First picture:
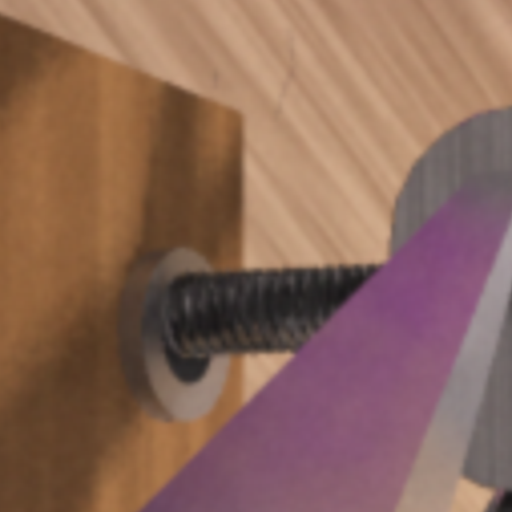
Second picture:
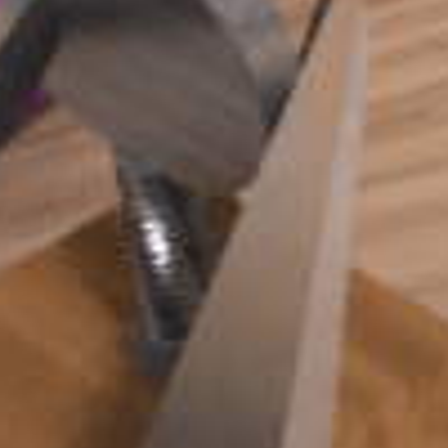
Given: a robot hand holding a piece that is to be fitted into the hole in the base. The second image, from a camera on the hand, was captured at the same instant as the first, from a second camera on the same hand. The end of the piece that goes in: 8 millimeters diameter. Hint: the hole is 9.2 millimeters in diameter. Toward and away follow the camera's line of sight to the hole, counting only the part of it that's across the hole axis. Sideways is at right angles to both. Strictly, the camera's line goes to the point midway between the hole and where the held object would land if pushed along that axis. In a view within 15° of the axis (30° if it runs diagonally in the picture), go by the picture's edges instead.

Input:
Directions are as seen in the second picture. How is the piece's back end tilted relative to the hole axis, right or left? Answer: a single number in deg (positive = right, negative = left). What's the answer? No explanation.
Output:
0
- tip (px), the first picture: (182, 314)
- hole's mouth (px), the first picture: (188, 334)
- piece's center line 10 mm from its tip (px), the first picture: (292, 309)
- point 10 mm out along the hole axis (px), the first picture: (297, 329)
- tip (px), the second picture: (191, 321)
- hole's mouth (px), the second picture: (215, 322)
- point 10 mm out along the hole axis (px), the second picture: (201, 237)
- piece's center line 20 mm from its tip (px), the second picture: (160, 145)
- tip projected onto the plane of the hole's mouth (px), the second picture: (191, 322)
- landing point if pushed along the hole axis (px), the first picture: (180, 315)
